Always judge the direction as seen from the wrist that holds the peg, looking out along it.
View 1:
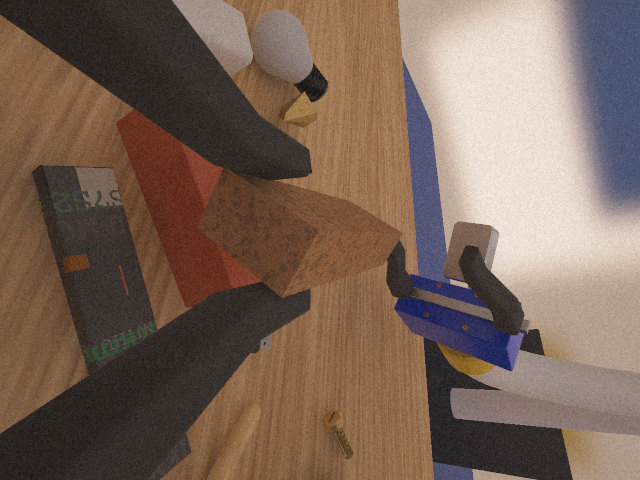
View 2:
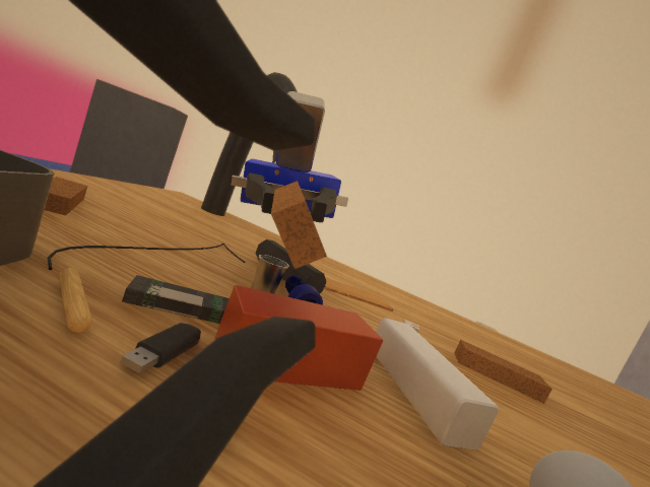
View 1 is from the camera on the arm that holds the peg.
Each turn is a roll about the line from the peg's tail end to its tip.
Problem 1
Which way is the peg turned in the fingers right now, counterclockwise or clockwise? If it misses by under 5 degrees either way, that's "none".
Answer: Clockwise
